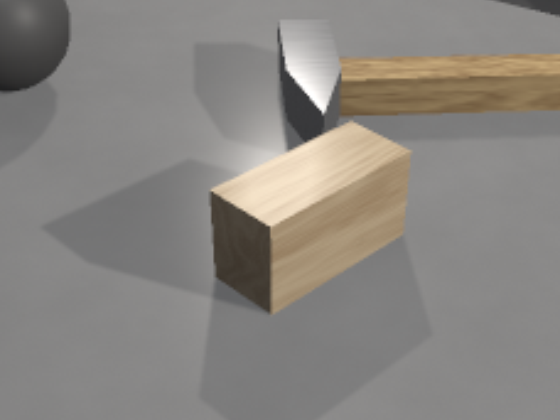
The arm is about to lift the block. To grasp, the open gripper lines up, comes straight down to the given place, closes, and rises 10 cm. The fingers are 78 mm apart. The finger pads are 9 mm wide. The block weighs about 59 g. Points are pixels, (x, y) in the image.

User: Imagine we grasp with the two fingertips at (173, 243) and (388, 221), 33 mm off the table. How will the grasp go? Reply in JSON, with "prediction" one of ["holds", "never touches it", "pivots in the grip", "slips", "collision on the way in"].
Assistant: {"prediction": "slips"}
